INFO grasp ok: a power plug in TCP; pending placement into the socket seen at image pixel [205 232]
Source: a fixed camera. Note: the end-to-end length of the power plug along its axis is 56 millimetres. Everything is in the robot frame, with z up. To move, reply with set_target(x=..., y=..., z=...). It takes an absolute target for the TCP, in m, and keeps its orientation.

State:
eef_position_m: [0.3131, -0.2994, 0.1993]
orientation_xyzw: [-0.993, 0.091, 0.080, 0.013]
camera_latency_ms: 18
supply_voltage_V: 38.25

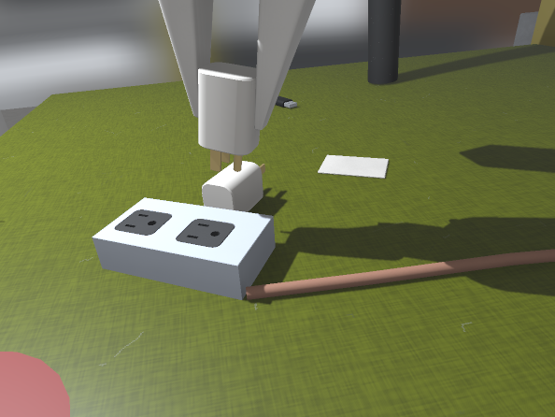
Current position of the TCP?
[0.3131, -0.2994, 0.1993]
